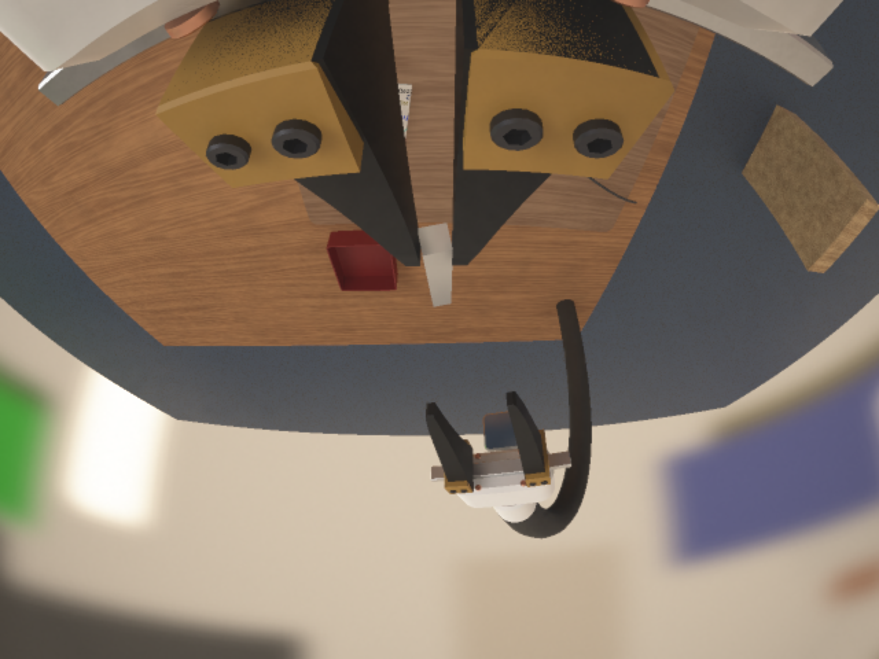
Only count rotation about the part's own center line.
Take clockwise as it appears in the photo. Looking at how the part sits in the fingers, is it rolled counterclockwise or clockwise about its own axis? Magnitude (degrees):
counterclockwise, 11.4 deg
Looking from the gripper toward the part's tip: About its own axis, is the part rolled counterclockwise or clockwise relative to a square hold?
counterclockwise
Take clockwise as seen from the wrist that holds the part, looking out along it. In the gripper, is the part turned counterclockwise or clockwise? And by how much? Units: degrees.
counterclockwise, 11.4 deg
